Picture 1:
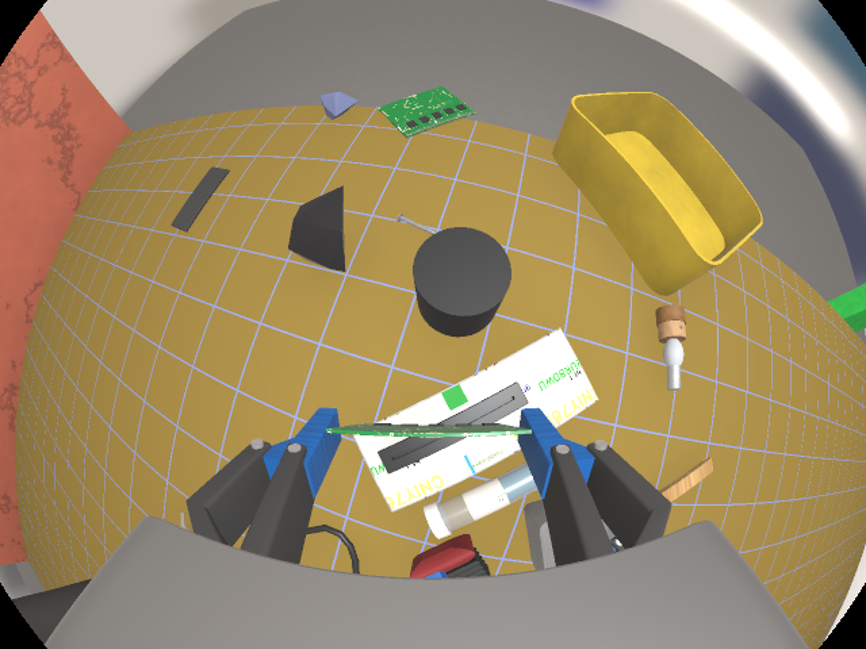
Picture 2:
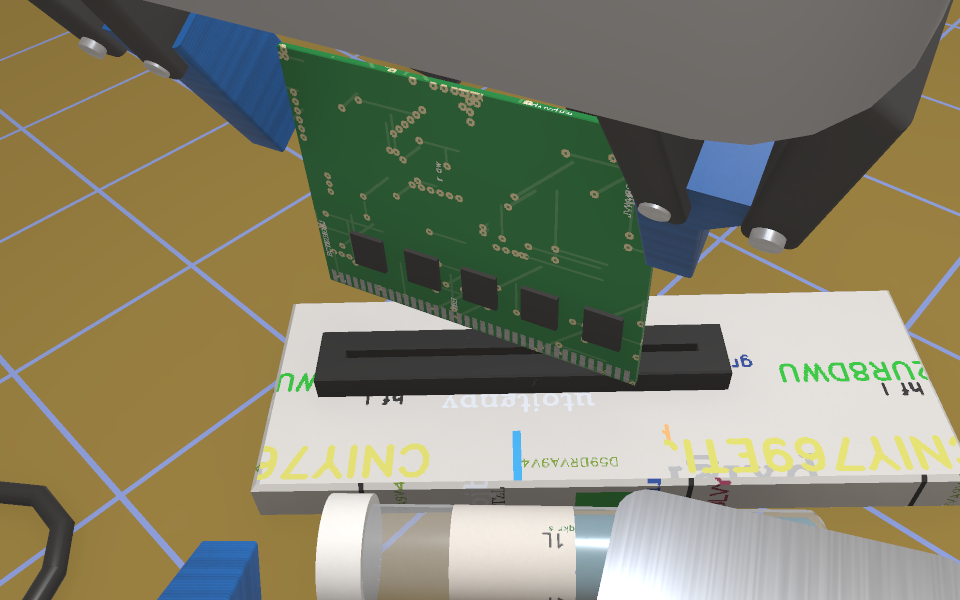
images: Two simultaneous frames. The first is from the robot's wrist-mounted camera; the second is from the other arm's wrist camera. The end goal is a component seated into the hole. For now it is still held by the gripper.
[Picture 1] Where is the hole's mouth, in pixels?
(454, 429)
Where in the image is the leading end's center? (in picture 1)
(431, 426)
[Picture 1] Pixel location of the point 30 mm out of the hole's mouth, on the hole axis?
(457, 433)
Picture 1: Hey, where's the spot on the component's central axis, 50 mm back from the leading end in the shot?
(428, 432)
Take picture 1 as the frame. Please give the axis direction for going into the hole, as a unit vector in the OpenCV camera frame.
[0.02, 0.27, 0.96]
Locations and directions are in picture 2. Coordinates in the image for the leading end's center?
(473, 327)
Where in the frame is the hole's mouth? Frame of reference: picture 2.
(520, 350)
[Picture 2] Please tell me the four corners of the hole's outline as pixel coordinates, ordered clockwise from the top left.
(351, 350), (691, 343), (693, 351), (349, 357)
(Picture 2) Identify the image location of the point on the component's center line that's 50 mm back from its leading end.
(461, 144)
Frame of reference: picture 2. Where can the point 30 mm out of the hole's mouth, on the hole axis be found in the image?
(519, 250)
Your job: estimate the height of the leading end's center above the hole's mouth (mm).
0 mm
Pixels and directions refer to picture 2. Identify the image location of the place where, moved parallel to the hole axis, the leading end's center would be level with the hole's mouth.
(473, 327)
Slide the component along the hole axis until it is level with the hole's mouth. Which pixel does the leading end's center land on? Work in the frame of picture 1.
(431, 426)
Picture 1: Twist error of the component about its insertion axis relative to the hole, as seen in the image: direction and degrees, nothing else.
clockwise 26.5°
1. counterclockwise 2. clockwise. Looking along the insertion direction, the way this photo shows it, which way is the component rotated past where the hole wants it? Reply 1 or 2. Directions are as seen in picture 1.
2
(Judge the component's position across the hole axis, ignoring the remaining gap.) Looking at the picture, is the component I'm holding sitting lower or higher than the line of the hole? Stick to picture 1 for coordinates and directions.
higher
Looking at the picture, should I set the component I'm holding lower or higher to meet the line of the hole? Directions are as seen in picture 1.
lower
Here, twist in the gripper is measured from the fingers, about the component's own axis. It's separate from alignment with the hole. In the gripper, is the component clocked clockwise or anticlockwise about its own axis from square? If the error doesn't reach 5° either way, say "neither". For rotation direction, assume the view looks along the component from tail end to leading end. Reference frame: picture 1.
neither
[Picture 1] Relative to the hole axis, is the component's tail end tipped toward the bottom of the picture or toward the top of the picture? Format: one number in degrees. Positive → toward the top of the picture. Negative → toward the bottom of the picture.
0.0
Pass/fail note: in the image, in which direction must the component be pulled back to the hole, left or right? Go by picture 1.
Right
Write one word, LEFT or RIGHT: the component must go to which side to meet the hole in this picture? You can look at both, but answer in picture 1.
RIGHT
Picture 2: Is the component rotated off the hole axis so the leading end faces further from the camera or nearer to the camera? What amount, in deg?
0.0°
